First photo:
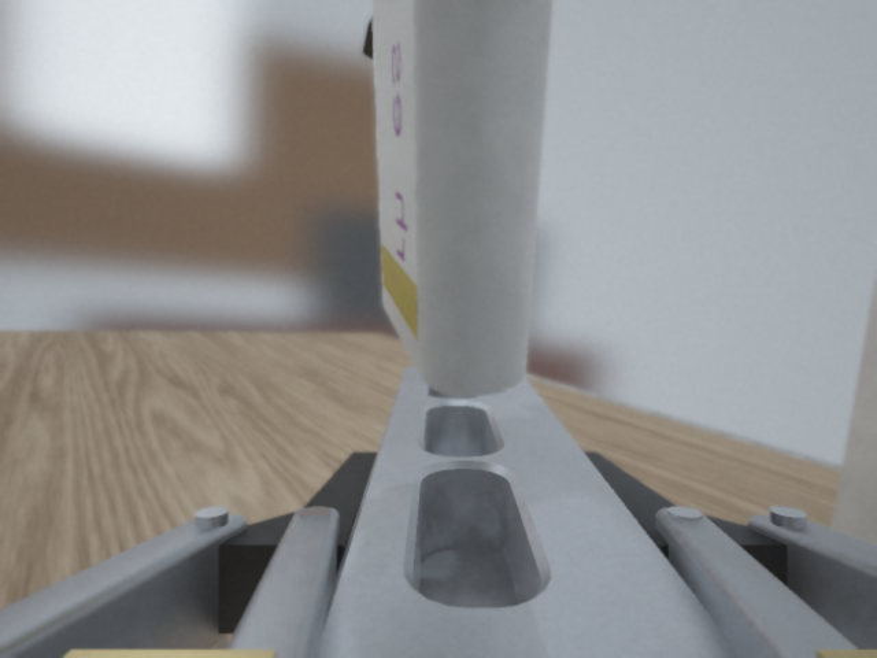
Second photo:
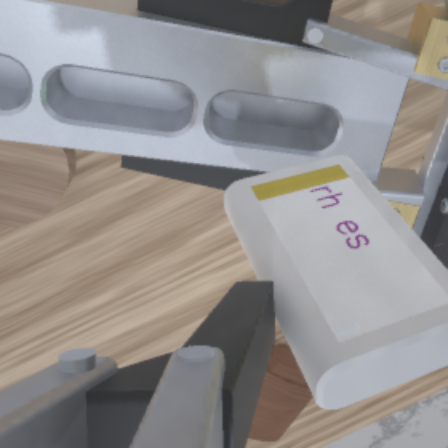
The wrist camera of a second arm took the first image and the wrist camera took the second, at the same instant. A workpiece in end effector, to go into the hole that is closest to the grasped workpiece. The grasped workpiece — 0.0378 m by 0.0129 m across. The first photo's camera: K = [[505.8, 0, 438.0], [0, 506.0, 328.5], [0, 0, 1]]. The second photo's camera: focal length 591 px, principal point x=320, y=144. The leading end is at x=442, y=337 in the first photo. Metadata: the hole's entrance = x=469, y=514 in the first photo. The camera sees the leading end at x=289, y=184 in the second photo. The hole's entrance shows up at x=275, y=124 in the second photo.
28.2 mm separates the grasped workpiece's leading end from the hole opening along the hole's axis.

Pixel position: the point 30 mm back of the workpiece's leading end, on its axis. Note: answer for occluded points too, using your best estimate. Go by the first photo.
x=443, y=112

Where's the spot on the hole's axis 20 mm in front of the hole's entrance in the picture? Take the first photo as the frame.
x=470, y=388

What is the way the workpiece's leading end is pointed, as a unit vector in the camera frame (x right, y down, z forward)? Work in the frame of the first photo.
[0.00, 0.93, 0.36]

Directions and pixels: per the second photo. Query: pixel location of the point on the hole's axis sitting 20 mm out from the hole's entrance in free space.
x=282, y=155

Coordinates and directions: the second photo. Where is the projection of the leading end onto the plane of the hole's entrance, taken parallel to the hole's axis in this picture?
x=279, y=137

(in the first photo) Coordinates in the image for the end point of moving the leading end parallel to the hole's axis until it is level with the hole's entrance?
x=442, y=521

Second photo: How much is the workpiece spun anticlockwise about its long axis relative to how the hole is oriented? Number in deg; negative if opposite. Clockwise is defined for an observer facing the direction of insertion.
15

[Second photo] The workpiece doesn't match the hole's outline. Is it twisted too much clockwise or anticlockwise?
anticlockwise

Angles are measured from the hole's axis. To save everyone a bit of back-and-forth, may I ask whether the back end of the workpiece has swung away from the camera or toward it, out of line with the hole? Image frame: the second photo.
Away

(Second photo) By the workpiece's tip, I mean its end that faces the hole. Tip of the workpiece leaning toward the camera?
Yes

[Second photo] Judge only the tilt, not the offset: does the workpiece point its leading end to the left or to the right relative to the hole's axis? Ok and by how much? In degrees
left, 13°

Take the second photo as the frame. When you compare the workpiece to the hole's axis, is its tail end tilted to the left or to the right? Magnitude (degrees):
right, 13°

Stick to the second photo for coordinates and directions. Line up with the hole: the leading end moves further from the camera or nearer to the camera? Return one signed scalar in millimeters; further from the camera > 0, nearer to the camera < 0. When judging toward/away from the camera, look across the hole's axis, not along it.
-5

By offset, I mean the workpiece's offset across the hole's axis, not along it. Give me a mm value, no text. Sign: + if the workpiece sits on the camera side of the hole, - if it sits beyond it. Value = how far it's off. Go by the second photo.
-5

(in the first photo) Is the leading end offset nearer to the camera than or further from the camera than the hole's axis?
nearer

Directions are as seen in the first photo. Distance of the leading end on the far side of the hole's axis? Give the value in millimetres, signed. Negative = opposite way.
-2
